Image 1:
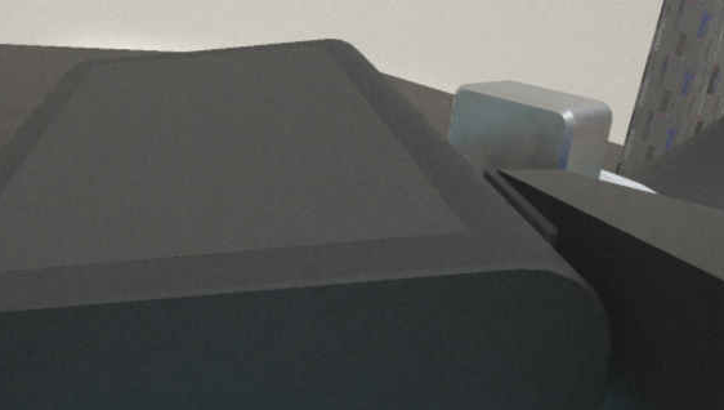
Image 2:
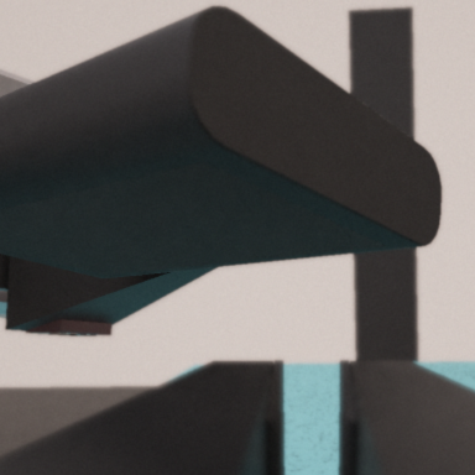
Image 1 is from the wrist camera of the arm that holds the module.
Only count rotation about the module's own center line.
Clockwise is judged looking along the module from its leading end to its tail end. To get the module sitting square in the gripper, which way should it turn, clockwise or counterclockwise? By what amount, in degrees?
Counterclockwise, 5°
